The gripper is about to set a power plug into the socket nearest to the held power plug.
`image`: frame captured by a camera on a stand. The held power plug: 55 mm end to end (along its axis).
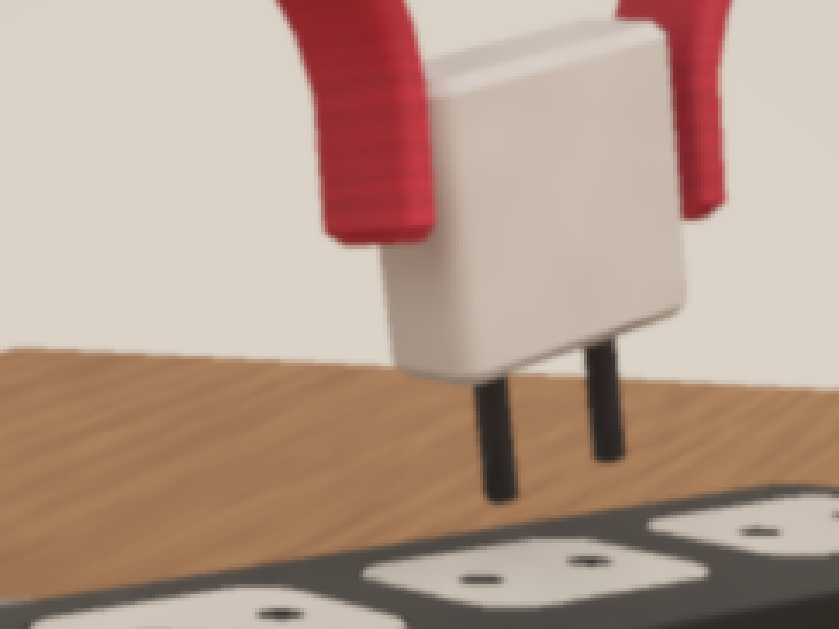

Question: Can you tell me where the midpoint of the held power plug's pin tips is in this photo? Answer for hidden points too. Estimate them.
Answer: (556,479)

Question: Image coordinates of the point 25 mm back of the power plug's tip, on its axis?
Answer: (538,288)

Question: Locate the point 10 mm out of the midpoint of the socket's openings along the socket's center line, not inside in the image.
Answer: (537,494)

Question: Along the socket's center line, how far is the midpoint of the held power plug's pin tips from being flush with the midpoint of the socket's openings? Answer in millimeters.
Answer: 12.0 mm

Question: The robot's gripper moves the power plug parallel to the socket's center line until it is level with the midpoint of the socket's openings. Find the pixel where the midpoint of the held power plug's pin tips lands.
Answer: (554,571)

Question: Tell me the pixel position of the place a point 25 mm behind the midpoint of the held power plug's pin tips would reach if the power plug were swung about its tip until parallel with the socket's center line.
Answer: (560,283)

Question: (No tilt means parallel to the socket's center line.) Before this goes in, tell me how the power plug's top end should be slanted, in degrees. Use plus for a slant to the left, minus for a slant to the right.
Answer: -7°

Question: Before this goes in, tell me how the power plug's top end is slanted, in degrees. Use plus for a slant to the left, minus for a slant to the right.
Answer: +7°

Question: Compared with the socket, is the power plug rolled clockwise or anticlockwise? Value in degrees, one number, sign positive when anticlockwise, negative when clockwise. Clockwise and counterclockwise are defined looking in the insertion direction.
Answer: 0

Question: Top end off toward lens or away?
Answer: toward

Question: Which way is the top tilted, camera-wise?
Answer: Toward the camera.

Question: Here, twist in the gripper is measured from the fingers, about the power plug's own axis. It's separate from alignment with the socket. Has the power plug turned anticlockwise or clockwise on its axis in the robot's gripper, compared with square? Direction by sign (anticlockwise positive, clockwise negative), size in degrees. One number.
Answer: 0

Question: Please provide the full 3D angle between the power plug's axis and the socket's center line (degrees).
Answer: 10°
